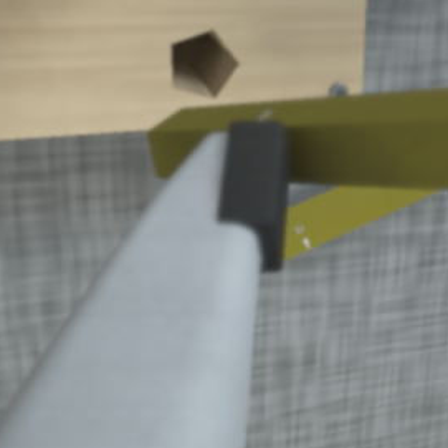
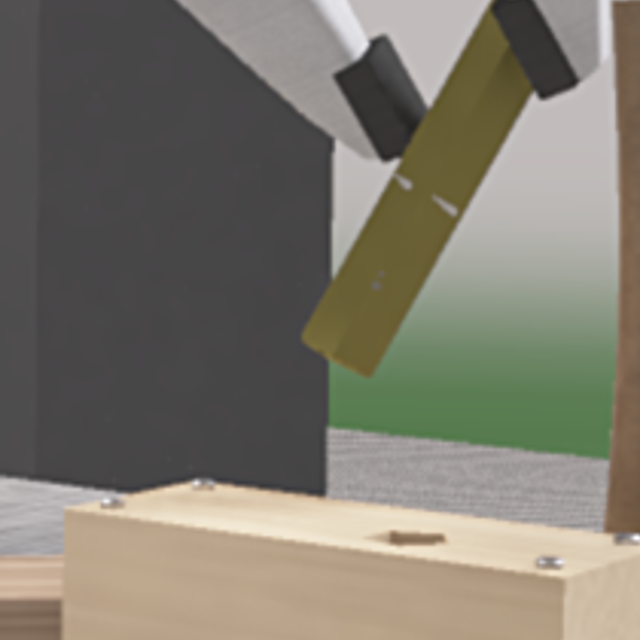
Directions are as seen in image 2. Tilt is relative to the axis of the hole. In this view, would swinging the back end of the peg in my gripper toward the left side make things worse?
No

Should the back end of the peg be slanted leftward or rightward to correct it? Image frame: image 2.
It should be slanted leftward.

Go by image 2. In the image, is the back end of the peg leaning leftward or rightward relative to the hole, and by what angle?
Rightward, 28°

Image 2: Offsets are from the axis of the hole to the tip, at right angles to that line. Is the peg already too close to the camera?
Yes

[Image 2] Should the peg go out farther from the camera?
Yes

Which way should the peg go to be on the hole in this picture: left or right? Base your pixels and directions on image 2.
right

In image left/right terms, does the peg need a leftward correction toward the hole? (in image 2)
No

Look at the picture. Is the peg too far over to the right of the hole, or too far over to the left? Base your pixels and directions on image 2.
left
